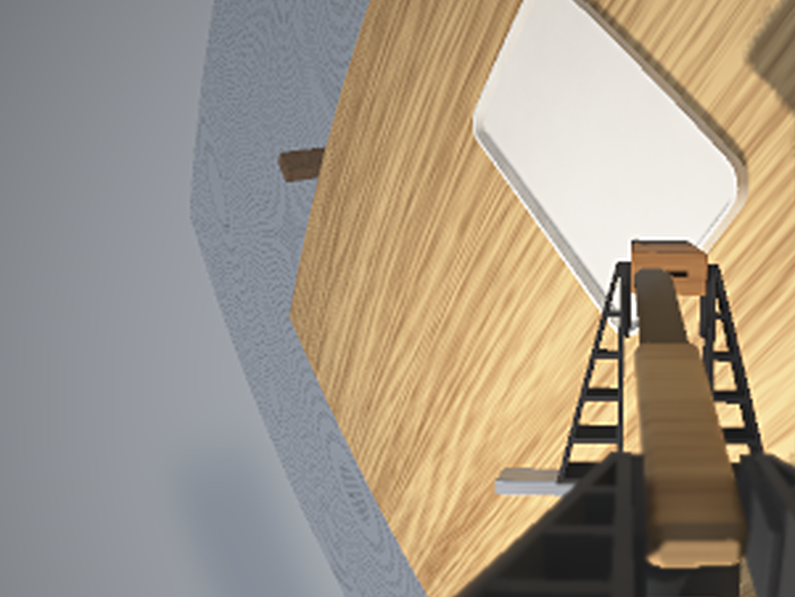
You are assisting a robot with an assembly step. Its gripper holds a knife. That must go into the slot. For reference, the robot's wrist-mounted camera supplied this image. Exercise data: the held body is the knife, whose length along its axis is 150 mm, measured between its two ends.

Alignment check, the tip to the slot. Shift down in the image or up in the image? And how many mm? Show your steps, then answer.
Tip at [651, 269], slot at [669, 273]
Gap along the axis ≈ 12.0 mm
Pushed straight in, it lands at [650, 265]
Its miss has a component of 7.8 px up in the image
Scale that way ≈ 2.75 px/mm
Offset = 7.8 / 2.75 = 2.8 mm
Final answer: down, 2.8 mm
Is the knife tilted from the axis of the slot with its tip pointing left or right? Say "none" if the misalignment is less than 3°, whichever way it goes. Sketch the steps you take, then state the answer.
Tip at [651, 269]
50 mm back along its center line: [660, 320]
If it were straight, that would be at [657, 287]
The difference has a component of 3.2 px right
At about 3.62 px/mm, that's 3.2 / 3.62 = 0.9 mm
Its back end leans asin(0.9 / 50) = 1° that way, so its tip points left
Final answer: none
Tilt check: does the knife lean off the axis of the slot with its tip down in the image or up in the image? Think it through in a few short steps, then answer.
Tip at [651, 269]
50 mm back along its center line: [660, 320]
If it were straight, that would be at [657, 287]
The difference has a component of 34.3 px down in the image
At about 3.58 px/mm, that's 34.3 / 3.58 = 9.6 mm
Its back end leans asin(9.6 / 50) = 11° that way, so its tip points up in the image
Final answer: up
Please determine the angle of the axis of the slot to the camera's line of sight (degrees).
7°
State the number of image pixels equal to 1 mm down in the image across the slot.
2.7
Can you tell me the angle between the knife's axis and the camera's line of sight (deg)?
17°
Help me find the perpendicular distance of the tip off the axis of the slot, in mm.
7.5 mm
